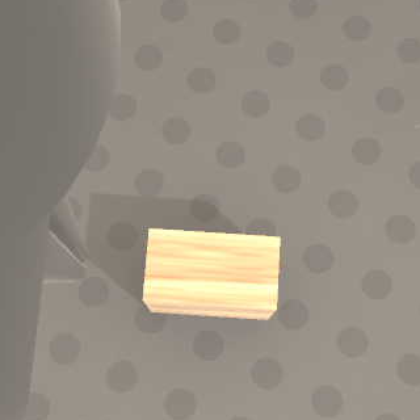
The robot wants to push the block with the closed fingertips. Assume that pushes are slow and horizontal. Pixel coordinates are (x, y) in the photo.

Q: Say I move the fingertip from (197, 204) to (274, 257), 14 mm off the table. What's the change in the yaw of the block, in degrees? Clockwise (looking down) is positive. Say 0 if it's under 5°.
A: 22
